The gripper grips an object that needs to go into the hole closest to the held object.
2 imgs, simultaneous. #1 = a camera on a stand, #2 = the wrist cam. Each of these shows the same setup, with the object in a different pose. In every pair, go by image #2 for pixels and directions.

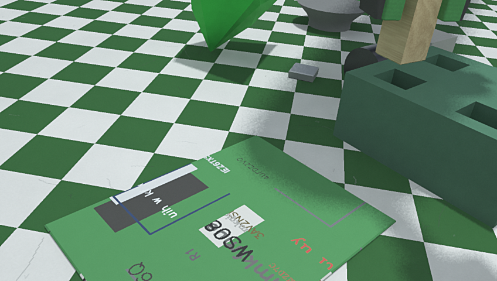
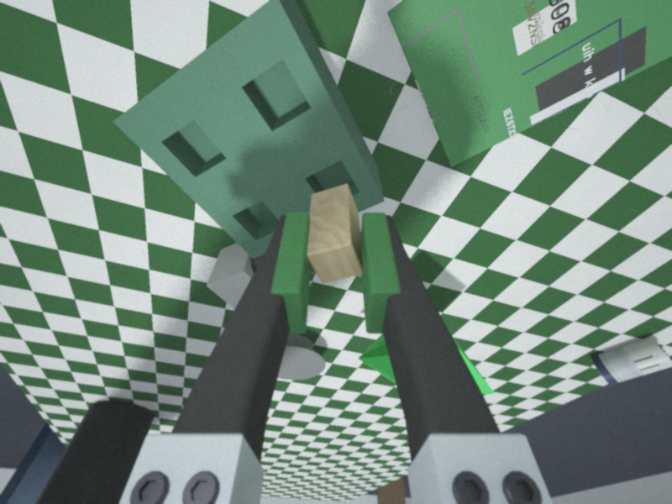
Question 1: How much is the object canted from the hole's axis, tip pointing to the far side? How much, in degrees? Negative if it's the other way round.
0
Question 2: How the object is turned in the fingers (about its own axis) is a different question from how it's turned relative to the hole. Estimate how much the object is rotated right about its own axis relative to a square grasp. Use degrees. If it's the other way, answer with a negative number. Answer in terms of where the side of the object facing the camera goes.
-19
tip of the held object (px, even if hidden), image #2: (335, 203)
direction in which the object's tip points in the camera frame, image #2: [0.00, -0.68, 0.73]
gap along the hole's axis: 0.9 cm

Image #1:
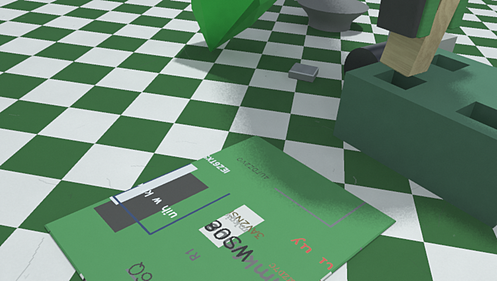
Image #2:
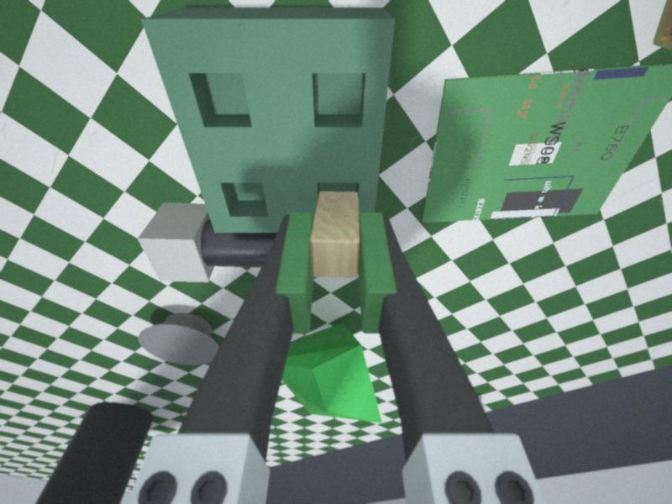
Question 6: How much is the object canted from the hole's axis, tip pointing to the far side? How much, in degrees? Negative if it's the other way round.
7
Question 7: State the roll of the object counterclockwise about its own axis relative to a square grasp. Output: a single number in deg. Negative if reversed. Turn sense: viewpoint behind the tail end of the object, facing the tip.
0
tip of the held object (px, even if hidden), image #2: (338, 207)
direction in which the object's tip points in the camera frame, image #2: [0.04, -0.59, 0.81]
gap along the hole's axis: 0.6 cm
